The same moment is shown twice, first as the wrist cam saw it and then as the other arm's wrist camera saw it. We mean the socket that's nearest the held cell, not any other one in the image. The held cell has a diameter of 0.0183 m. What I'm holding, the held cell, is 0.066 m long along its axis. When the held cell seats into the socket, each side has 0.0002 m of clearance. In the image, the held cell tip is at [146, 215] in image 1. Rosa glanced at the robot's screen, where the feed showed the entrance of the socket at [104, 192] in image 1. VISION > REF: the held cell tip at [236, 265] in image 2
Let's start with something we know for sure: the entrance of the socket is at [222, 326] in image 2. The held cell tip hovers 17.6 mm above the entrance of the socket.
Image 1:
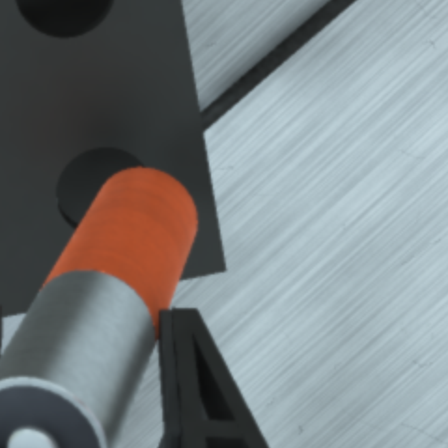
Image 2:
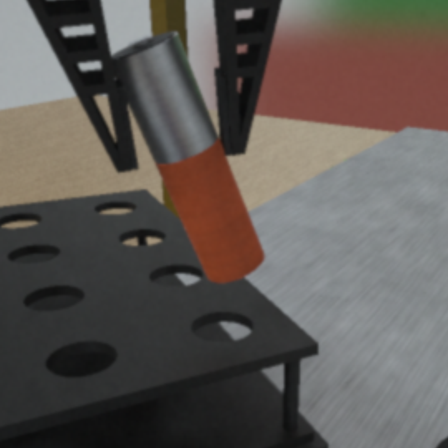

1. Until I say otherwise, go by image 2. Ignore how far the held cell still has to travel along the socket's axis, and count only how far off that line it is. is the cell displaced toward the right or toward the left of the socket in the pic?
toward the right
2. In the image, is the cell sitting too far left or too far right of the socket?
Right
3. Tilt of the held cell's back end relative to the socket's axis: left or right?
left
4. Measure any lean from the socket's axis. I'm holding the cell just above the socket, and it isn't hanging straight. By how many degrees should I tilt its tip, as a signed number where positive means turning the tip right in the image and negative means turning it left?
-19.8°
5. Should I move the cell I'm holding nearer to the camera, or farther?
I should move it nearer.
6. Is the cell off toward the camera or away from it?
away
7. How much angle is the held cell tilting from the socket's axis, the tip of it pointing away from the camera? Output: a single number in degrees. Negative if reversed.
+4.5
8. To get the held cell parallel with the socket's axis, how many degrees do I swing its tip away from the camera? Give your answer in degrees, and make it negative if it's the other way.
-4.5
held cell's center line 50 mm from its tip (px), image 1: [69, 376]
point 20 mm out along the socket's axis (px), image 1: [116, 241]
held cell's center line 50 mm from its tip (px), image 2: [167, 103]
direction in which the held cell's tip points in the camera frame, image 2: [0.31, 0.80, 0.52]
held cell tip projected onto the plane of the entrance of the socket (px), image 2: [237, 318]
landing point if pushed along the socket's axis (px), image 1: [132, 174]
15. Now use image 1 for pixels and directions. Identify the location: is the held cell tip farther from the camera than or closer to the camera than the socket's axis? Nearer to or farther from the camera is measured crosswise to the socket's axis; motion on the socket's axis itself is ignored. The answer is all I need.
closer
